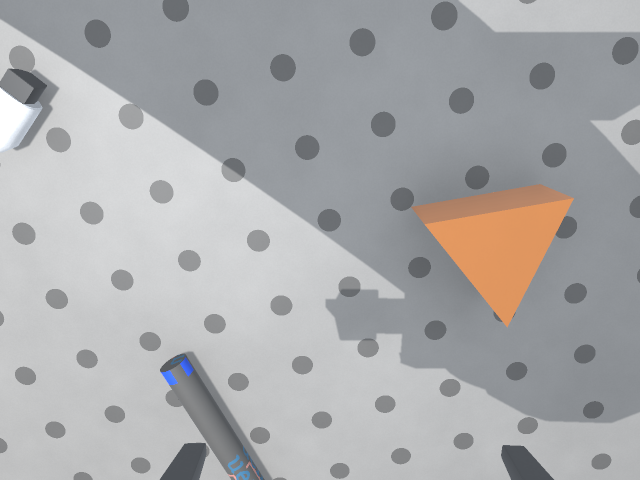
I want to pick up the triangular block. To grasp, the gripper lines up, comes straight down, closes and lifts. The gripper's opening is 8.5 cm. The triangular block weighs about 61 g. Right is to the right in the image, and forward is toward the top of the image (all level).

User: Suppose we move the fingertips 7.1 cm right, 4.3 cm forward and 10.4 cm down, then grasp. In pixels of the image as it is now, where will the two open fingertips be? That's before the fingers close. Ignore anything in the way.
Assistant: [401, 214] and [582, 215]

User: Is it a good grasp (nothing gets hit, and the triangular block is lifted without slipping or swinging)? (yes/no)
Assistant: yes

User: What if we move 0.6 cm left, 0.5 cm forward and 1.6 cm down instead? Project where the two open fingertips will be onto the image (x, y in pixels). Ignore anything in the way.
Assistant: [198, 397] and [466, 399]

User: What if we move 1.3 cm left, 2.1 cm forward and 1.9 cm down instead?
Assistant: [173, 350] and [444, 352]
